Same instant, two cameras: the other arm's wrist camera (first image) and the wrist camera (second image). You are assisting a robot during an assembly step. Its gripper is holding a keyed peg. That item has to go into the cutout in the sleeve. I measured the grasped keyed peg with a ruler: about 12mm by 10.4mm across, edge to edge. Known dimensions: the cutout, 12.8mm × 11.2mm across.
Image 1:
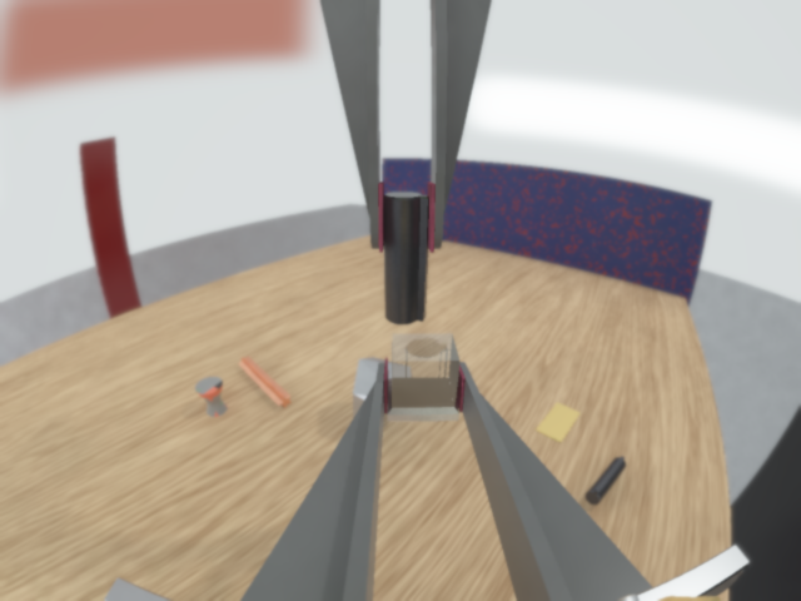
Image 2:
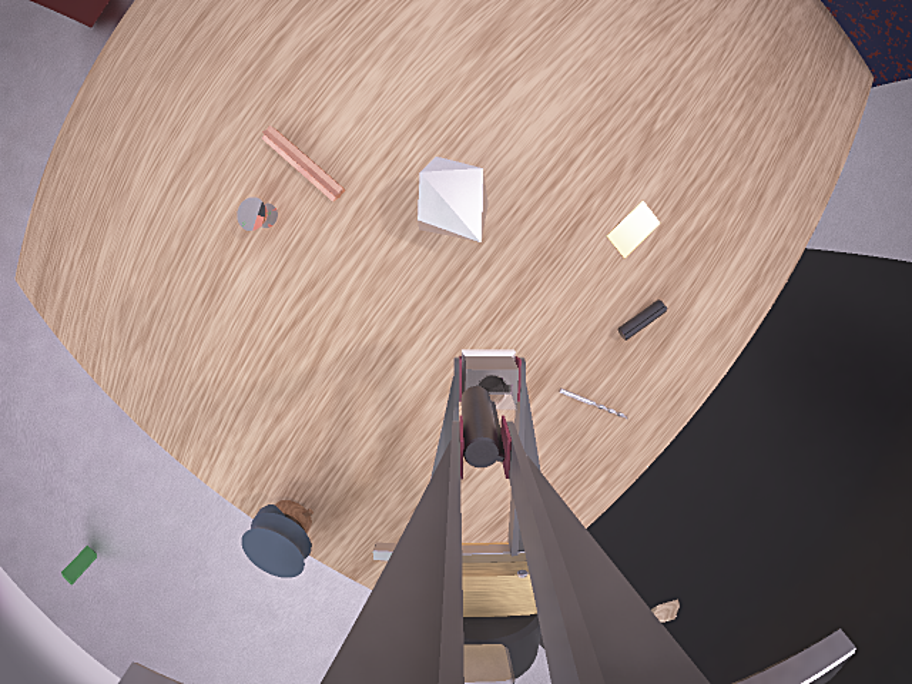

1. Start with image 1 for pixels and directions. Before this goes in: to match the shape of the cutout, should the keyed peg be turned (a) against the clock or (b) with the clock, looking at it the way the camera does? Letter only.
a

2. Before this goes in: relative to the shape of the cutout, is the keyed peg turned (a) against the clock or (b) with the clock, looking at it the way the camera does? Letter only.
b

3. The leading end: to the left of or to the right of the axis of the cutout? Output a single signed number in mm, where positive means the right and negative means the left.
-6.8

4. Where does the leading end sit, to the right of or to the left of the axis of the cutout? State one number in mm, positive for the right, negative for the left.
-6.8

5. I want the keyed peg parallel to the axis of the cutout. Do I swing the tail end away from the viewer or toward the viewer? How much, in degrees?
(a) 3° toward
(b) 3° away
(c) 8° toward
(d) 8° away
b

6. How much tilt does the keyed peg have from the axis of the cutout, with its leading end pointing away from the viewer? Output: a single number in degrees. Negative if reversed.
3
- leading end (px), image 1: (402, 317)
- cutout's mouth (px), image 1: (424, 346)
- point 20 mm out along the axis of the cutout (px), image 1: (426, 285)
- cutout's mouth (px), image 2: (492, 390)
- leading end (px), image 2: (475, 398)
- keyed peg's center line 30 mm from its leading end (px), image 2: (480, 442)
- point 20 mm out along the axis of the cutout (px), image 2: (497, 411)
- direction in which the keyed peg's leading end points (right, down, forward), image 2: [0.00, -0.30, 0.95]
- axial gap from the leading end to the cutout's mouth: 9.8 mm
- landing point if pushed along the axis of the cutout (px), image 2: (474, 389)
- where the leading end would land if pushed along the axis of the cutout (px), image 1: (402, 345)
